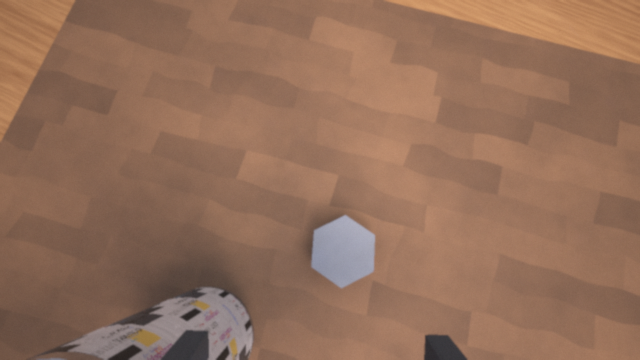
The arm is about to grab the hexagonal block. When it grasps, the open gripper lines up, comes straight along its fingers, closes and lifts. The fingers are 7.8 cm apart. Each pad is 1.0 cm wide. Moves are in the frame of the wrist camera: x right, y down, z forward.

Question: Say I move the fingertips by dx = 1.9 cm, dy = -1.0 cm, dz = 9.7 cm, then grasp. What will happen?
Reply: It's held firmly, and lifts cleanly.
